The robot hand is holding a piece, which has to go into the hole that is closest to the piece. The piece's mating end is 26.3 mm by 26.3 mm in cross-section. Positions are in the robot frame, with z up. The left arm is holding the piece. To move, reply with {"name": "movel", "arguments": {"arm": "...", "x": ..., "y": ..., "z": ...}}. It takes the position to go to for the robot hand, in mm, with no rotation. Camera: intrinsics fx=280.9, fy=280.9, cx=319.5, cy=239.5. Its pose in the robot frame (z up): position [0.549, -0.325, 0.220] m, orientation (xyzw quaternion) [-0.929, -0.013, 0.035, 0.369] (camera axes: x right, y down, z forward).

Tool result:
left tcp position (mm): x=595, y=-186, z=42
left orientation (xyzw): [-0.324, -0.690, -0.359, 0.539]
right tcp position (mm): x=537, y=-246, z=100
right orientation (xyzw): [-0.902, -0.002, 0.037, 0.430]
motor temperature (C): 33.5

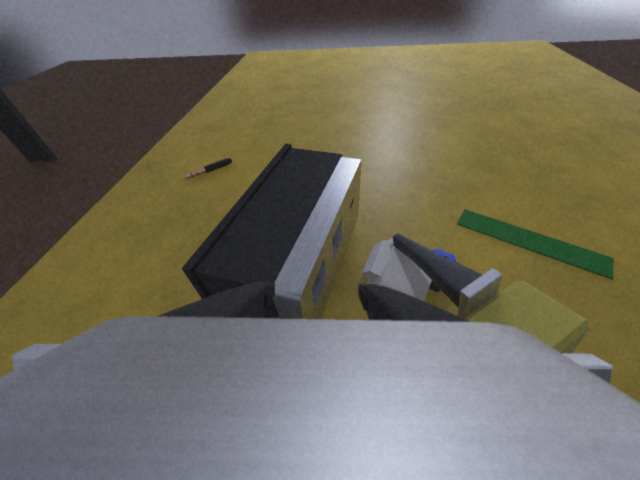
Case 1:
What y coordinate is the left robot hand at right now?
-186
